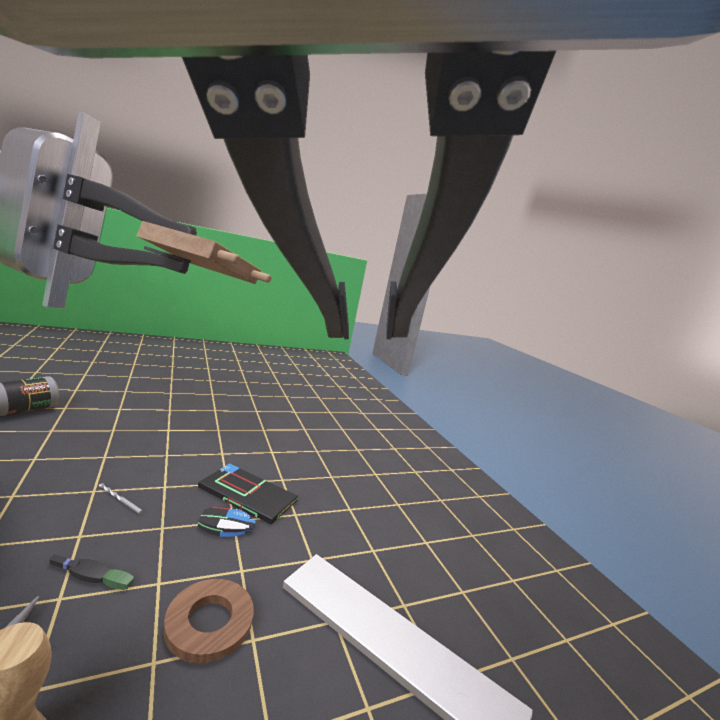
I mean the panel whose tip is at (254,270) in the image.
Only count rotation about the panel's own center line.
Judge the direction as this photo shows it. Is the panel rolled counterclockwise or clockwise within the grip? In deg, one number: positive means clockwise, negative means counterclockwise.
10

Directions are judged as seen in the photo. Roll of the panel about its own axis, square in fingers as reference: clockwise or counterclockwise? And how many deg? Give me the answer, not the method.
10° clockwise

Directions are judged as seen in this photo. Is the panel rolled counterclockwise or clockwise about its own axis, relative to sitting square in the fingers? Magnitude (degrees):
10° clockwise

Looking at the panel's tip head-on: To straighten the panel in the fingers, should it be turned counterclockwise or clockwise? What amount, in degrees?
10° counterclockwise
